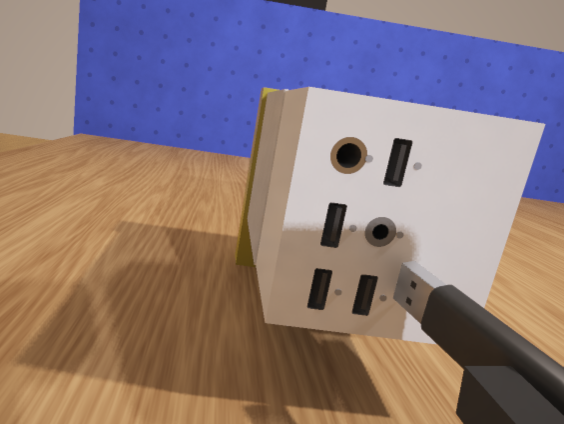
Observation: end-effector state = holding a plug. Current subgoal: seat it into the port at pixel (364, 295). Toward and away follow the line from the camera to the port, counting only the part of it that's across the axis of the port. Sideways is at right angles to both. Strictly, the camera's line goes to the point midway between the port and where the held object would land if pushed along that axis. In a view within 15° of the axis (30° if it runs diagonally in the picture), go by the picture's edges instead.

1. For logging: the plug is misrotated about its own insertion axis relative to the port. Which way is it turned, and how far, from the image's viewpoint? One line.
counterclockwise 7 degrees
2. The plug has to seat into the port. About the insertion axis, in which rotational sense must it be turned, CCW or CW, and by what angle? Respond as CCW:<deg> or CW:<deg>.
CW:7
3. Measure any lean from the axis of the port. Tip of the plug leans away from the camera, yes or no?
No
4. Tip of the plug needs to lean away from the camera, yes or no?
Yes
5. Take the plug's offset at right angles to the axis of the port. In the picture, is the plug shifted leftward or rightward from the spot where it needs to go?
It's shifted rightward.
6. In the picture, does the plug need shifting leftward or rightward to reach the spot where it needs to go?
It needs shifting leftward.
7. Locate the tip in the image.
(403, 279)
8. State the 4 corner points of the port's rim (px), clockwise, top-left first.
(360, 273), (378, 276), (368, 316), (351, 313)
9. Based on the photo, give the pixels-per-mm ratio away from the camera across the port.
3.2
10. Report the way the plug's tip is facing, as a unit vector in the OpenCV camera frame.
[-0.32, -0.40, 0.86]
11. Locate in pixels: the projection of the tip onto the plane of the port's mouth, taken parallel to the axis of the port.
(400, 276)
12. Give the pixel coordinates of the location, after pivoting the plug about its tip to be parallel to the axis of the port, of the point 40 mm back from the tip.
(498, 377)
